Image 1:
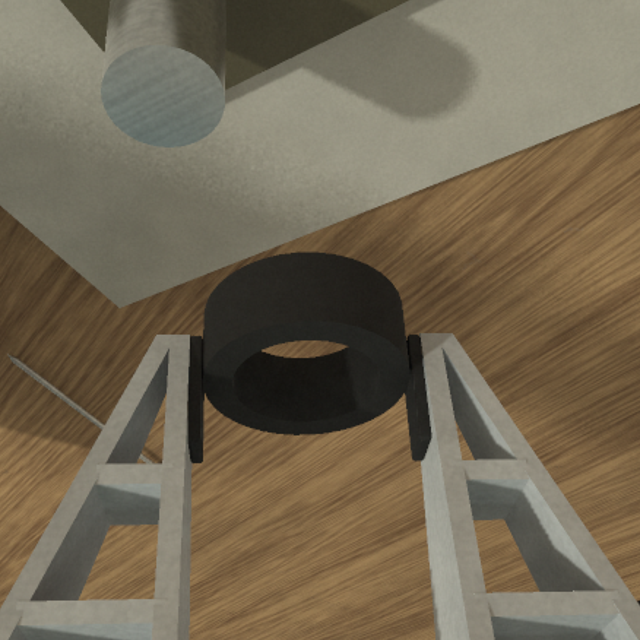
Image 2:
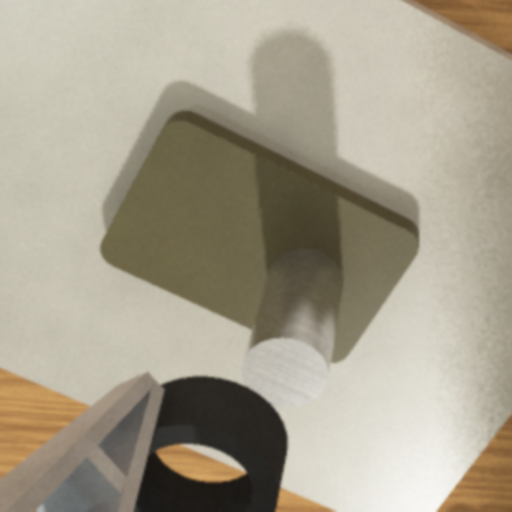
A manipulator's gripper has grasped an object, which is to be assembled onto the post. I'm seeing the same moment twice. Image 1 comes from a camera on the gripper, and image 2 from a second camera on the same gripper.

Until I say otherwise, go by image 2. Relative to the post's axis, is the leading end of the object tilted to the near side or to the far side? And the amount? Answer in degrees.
0 degrees
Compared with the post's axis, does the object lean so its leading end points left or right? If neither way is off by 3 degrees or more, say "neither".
neither
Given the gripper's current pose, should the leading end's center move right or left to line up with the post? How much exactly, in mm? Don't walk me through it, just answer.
right, 10.1 mm
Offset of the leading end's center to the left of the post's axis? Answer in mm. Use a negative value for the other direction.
10.1
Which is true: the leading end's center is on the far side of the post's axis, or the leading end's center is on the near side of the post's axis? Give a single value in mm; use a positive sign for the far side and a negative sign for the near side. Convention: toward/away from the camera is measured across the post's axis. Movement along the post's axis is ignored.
-16.3
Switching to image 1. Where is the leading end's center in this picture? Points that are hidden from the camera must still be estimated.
[303, 317]
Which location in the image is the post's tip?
[163, 99]
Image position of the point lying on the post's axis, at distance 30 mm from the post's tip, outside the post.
[154, 264]
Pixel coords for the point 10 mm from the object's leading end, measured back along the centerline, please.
[306, 383]
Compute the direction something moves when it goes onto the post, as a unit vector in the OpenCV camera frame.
[-0.03, -0.88, 0.47]
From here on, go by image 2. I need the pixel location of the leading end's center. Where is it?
[208, 438]
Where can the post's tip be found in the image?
[284, 373]
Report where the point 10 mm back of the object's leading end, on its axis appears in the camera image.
[192, 490]
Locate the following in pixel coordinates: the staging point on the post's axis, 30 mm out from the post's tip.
[256, 499]
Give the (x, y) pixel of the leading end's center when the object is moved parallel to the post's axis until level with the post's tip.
[251, 297]
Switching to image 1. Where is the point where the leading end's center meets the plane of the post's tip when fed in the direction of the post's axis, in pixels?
[294, 125]
